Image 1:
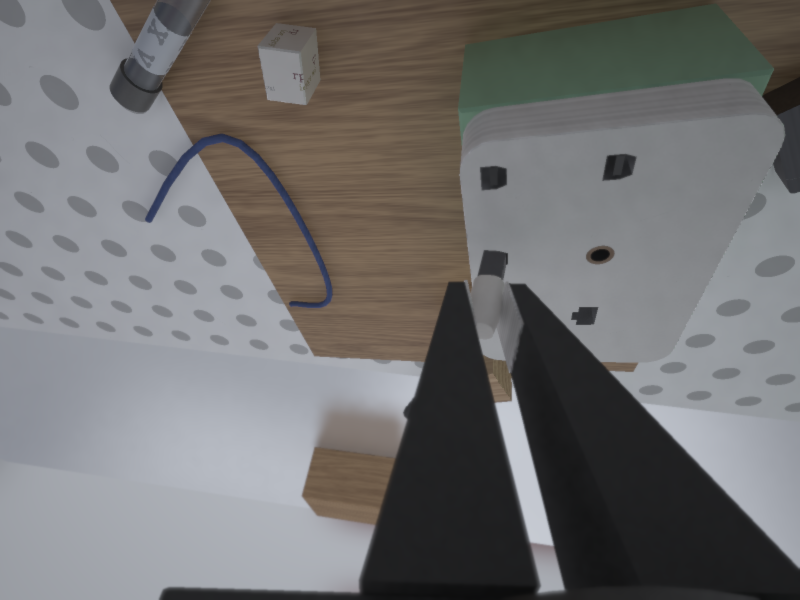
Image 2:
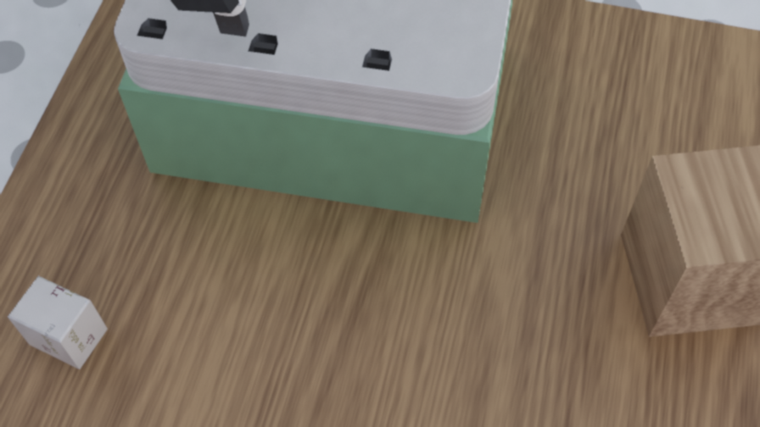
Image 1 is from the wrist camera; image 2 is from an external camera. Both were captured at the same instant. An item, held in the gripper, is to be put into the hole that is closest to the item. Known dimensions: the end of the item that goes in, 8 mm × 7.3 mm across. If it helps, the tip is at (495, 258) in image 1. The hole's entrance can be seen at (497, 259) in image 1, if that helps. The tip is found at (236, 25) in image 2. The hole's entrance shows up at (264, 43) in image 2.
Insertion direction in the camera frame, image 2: [0.01, 0.52, 0.86]

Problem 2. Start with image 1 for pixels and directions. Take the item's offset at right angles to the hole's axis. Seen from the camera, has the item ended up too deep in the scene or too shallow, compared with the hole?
Too shallow
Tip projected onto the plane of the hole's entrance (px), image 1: (495, 243)
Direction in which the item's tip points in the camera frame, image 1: [0.29, -0.77, 0.57]
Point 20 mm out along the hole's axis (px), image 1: (497, 302)
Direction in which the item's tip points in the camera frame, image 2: [0.04, 0.38, 0.92]

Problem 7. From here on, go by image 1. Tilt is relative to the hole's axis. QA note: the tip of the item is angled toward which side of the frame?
Right
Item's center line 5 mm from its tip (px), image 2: (233, 15)
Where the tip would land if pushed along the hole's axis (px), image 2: (239, 41)
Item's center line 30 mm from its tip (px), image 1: (479, 329)
